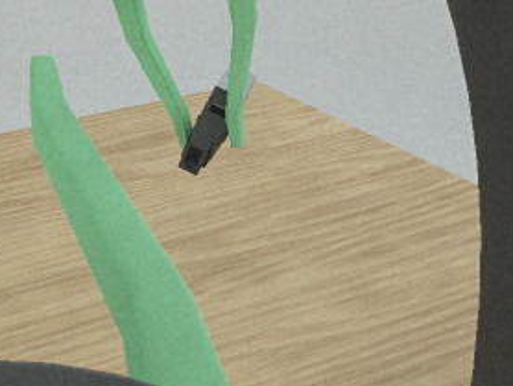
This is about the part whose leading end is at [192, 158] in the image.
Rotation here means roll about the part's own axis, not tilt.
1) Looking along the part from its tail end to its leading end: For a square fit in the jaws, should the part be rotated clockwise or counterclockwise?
clockwise
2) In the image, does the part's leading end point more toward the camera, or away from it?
toward
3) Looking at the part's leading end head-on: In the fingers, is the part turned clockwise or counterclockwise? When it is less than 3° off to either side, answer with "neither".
clockwise
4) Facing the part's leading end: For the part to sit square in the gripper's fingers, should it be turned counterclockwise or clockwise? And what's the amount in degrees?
counterclockwise, 30°
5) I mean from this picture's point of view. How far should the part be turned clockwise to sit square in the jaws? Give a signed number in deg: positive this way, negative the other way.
-30
